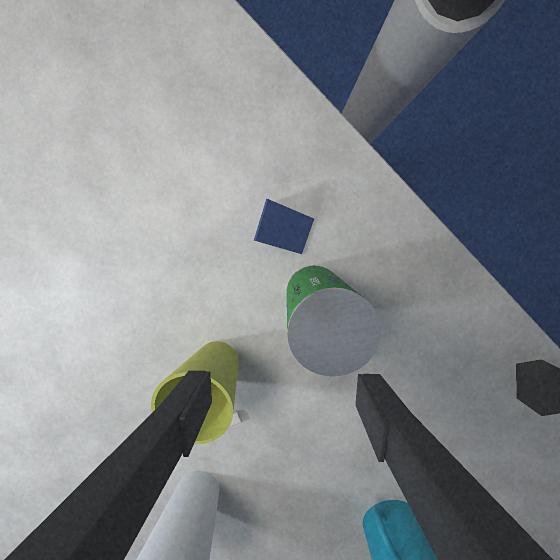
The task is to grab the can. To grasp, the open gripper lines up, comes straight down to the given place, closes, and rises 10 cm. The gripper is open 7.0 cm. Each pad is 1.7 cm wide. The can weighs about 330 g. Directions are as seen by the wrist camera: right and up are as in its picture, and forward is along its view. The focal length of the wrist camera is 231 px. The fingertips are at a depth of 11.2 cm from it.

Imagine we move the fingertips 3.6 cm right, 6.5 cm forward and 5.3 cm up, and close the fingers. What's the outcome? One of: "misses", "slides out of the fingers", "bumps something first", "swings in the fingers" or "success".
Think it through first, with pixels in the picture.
Open fingertips: [283, 278] and [375, 279]
Their height above the table: 10.1 cm
Way in: clear.
The fingers overlap it by 2.1 cm from their tips.
They meet a corner or a slope.
That's too steep for friction to hold.
Answer: slides out of the fingers

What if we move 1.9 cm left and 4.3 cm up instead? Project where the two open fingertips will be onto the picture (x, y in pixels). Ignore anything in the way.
[173, 299] and [317, 300]

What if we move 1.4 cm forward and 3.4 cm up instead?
[219, 311] and [347, 313]

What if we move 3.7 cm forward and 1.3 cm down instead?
[228, 380] and [337, 382]

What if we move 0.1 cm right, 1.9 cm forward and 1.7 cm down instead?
[223, 401] and [346, 403]
